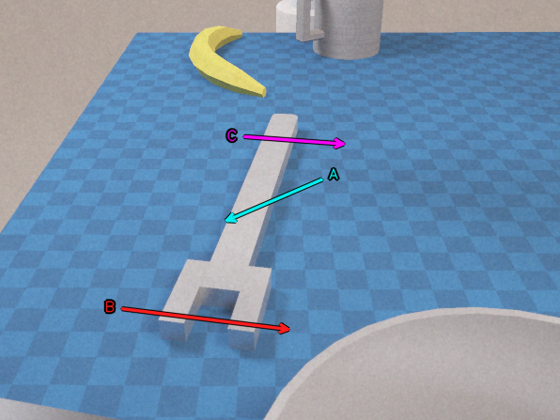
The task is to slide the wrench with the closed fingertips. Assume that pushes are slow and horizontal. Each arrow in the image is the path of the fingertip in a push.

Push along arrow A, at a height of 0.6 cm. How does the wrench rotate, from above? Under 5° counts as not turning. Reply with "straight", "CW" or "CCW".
straight
